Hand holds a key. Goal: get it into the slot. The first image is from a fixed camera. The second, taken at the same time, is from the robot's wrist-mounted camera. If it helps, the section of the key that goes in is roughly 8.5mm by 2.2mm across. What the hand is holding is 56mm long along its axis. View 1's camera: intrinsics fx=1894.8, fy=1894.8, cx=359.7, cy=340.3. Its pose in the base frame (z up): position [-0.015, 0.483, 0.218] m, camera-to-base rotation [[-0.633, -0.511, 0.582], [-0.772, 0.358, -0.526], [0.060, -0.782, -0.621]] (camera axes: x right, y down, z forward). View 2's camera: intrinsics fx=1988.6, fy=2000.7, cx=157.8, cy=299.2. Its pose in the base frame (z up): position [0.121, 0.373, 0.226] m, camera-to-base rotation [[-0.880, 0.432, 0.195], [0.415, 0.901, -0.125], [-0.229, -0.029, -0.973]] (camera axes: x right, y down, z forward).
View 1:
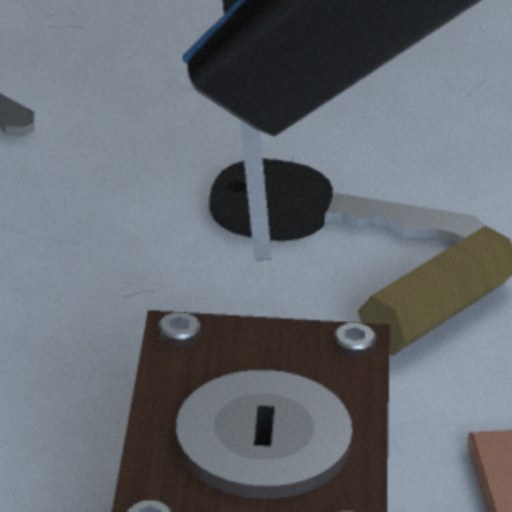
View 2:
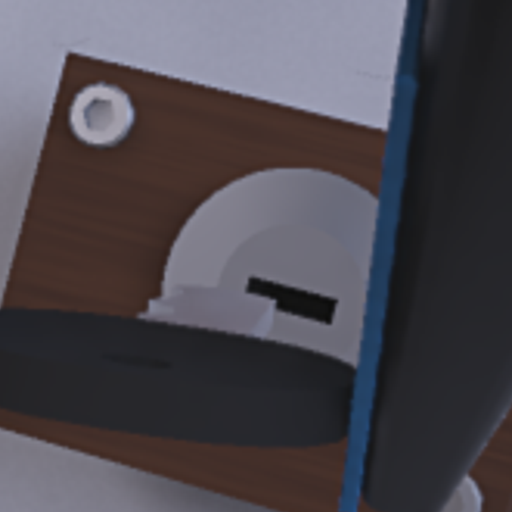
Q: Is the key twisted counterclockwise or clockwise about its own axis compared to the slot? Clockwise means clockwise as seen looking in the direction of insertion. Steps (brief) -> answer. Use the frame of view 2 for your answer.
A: Across its leading end, its midline runs from (208, 300) to (239, 304)
Matched to the slot, that would run from (208, 298) to (239, 306)
So it's rolled about 6° counterclockwise
So: Counterclockwise

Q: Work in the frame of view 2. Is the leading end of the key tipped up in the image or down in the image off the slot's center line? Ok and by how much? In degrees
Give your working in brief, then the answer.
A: Leading end at (224, 302)
50 mm back along its center line: (135, 386)
If it were straight, that would be at (50, 278)
The difference has a component of 108.9 px down in the image
At about 17.82 px/mm, that's 108.9 / 17.82 = 6.1 mm
Its rear end leans asin(6.1 / 50) = 7° that way, so its leading end points up in the image
So: 7 deg up

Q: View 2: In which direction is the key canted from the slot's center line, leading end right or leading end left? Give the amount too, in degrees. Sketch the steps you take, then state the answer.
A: Leading end at (224, 302)
50 mm back along its center line: (135, 386)
If it were straight, that would be at (50, 278)
The difference has a component of 83.1 px right
At about 17.11 px/mm, that's 83.1 / 17.11 = 4.9 mm
Its rear end leans asin(4.9 / 50) = 6° that way, so its leading end points left
So: 6 deg left

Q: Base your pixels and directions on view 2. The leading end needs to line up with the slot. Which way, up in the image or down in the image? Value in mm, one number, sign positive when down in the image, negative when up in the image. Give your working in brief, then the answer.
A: Leading end at (224, 302), slot at (290, 300)
Gap along the axis ≈ 30.6 mm
Pushed straight in, it lands at (286, 311)
Its miss has a component of 10.9 px down in the image
Scale that way ≈ 10.47 px/mm
Offset = 10.9 / 10.47 = 1.0 mm
So: -1.0
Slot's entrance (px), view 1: (264, 425)
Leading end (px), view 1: (262, 253)
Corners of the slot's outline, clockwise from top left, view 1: (257, 405), (274, 406), (271, 446), (253, 445)
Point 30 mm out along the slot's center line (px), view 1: (270, 258)
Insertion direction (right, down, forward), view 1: [-0.06, 0.78, 0.62]
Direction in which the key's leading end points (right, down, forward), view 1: [0.04, 0.70, 0.71]
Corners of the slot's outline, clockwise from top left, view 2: (249, 275), (338, 299), (331, 325), (242, 301)
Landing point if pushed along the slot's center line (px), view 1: (256, 425)
